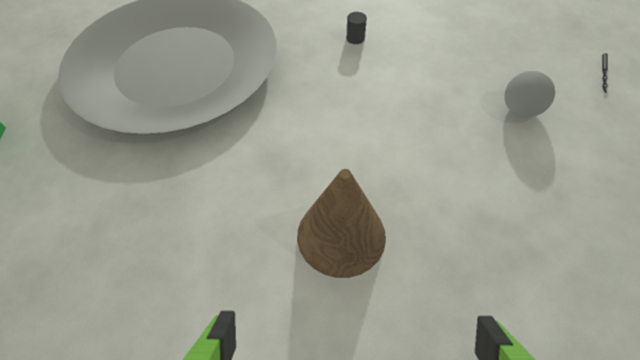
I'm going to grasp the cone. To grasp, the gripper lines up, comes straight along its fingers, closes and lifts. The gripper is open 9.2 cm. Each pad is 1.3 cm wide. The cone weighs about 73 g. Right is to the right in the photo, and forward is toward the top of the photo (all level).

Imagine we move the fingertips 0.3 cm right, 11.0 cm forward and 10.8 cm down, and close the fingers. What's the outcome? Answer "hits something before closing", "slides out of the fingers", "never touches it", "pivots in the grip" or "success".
success

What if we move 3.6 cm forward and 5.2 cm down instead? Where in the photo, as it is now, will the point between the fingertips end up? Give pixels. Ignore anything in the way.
[346, 287]

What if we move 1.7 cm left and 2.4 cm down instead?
[312, 346]

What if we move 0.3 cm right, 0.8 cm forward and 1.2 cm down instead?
[358, 319]

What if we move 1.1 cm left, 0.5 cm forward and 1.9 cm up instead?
[325, 303]

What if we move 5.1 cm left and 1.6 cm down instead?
[231, 342]

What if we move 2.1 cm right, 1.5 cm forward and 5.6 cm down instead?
[389, 329]

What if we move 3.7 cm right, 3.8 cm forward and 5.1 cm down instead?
[415, 282]
